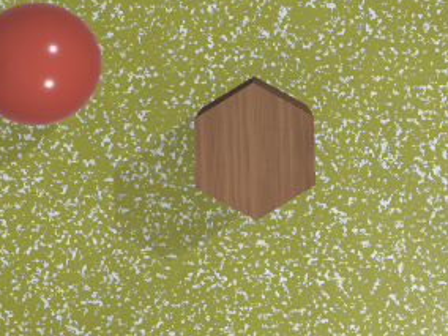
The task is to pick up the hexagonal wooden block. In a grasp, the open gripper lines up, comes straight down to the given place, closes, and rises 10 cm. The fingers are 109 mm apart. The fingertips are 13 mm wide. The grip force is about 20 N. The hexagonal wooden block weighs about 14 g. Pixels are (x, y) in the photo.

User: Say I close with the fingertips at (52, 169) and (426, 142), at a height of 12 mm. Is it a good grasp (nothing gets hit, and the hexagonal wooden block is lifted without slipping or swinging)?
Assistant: Yes
